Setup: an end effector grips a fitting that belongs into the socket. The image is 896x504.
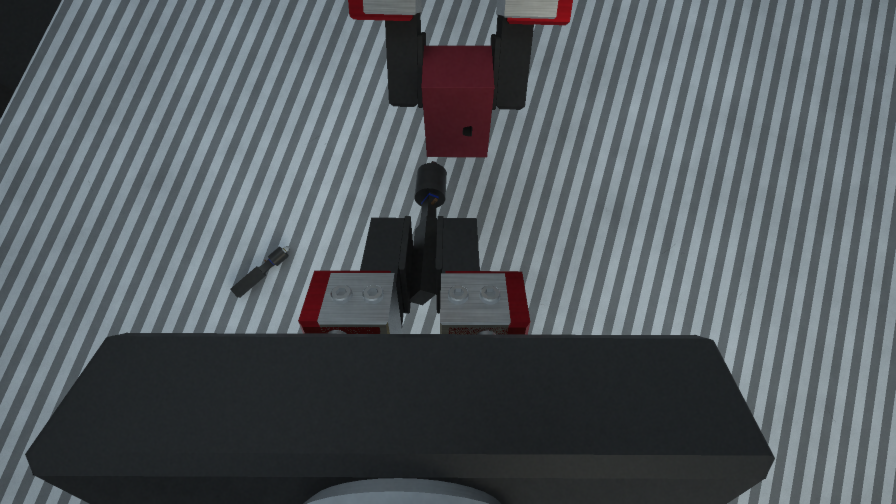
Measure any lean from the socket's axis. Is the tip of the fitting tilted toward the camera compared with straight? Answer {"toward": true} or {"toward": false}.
{"toward": false}
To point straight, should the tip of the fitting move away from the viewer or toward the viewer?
toward
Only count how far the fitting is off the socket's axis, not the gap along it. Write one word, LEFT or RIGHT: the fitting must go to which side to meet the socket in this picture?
RIGHT
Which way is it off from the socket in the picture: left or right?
Left
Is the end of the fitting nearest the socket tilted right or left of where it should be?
right
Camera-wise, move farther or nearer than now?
Nearer
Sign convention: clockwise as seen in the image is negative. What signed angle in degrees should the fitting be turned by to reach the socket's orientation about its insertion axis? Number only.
29
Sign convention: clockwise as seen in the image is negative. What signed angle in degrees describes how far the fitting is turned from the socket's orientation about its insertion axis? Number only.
-29
